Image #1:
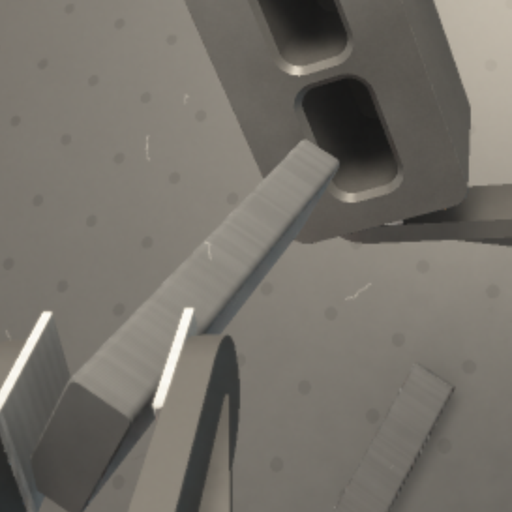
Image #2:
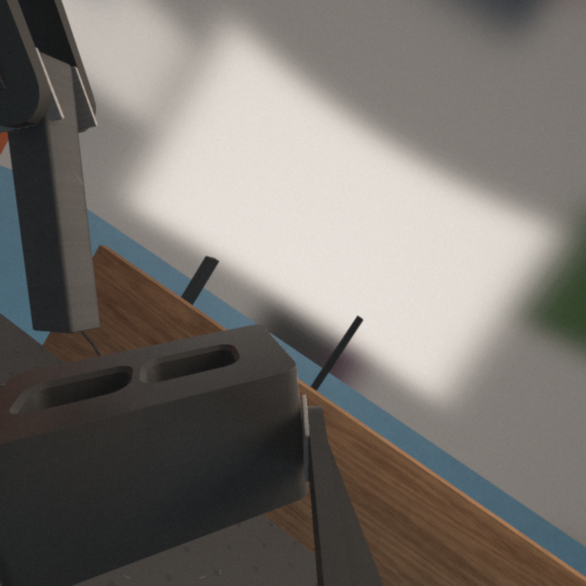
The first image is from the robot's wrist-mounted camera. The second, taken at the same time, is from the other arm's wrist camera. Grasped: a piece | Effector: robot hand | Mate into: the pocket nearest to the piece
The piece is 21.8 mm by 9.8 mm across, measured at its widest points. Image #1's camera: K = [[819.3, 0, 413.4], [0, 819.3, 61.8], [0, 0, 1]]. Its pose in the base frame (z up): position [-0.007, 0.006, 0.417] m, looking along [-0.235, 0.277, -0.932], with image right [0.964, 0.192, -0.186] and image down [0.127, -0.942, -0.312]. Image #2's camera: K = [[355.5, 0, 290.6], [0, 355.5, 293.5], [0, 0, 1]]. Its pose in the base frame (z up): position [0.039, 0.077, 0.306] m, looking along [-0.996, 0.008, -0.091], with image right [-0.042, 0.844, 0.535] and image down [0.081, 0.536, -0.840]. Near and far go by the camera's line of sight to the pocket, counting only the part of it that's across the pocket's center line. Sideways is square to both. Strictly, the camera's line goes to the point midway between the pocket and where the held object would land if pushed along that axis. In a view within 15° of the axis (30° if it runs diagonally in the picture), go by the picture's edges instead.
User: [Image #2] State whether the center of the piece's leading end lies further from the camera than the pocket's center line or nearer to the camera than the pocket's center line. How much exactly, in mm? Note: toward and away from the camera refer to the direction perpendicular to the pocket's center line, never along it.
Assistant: further, 8.9 mm
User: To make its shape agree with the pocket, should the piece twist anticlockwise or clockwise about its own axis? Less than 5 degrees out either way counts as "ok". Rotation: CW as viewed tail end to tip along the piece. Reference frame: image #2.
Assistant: anticlockwise
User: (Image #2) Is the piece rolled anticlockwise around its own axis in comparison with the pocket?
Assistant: no
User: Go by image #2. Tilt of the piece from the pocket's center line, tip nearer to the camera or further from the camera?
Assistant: nearer
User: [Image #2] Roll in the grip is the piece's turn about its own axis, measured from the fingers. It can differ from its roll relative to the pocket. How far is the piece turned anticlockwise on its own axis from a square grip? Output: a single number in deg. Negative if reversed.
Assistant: -31
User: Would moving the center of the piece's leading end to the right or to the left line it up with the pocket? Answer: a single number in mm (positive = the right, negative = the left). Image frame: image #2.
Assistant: -1.5
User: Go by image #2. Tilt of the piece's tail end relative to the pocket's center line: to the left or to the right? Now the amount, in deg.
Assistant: right, 7 degrees
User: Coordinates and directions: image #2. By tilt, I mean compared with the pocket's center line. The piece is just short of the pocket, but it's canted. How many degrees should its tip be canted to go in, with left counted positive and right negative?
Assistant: -7°
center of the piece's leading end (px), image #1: (300, 187)
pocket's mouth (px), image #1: (349, 140)
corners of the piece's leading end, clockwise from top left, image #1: (303, 136), (342, 161), (297, 235), (261, 210)
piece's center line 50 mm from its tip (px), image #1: (181, 325)
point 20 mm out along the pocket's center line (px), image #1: (334, 181)
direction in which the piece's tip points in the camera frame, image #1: [0.25, -0.30, 0.92]
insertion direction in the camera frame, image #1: [0.08, -0.34, 0.94]
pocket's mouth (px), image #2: (76, 387)
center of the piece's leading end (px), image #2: (66, 328)
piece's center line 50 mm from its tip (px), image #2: (46, 164)
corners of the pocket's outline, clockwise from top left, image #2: (30, 386), (129, 365), (124, 387), (10, 414)
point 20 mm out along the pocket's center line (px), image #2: (59, 325)
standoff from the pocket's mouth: 16.1 mm
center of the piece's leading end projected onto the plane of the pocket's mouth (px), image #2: (79, 375)
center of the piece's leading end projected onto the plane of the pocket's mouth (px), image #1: (315, 153)
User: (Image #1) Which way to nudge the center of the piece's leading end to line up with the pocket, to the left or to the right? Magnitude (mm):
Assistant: right, 6.2 mm
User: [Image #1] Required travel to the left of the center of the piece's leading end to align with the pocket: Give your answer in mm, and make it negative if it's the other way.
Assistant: -6.2
